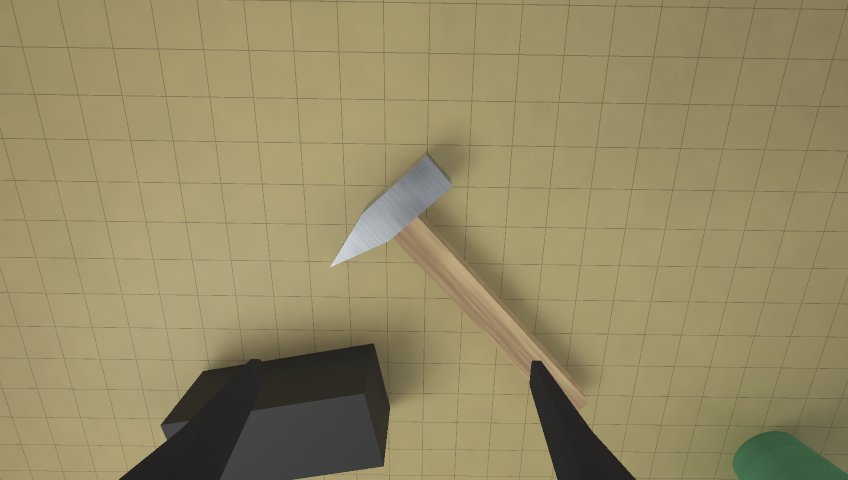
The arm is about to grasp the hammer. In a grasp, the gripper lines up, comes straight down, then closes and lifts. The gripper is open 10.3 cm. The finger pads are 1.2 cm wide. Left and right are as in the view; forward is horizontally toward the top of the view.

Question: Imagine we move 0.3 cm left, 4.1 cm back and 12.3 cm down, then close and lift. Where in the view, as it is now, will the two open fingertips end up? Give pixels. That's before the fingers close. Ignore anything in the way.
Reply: [327, 314] and [480, 314]

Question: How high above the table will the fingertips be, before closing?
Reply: 1.1 cm

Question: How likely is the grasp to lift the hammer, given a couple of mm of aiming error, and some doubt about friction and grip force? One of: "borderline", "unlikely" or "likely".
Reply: unlikely

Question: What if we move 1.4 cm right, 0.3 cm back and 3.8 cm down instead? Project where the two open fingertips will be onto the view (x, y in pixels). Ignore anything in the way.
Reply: [320, 328] and [541, 330]

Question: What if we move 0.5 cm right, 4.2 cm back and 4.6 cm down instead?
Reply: [313, 387] and [514, 389]

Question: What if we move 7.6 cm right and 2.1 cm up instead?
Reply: [464, 406] and [767, 408]
